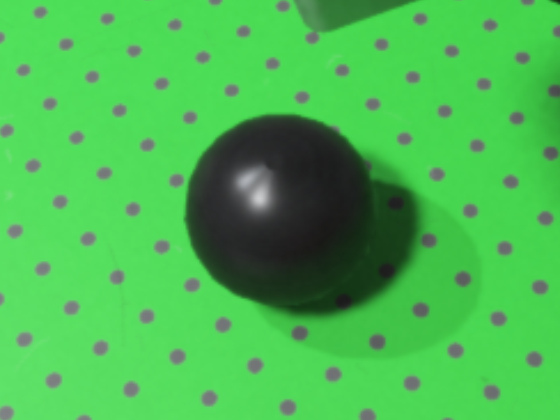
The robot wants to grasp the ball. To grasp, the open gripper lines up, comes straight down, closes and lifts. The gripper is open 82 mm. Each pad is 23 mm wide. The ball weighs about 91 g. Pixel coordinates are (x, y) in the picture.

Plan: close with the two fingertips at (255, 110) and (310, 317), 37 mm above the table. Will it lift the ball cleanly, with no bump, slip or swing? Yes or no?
Yes
